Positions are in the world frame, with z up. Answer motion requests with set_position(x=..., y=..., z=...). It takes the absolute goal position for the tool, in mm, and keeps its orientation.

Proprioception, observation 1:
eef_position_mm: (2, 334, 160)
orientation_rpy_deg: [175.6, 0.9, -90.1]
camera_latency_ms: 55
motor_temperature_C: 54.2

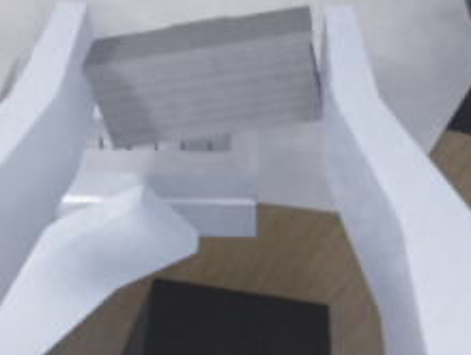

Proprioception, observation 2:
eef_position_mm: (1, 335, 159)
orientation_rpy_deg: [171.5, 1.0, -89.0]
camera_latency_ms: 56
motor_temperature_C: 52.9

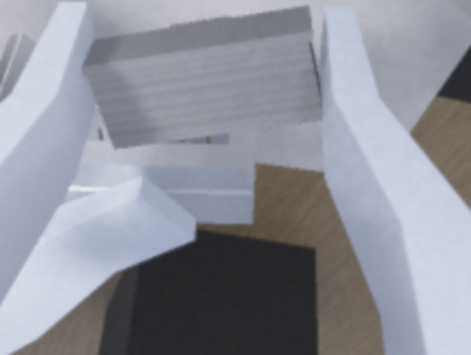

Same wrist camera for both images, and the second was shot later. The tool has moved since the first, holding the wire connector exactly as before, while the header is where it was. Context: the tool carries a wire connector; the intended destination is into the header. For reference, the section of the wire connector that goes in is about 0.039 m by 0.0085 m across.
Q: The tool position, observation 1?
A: (2, 334, 160)
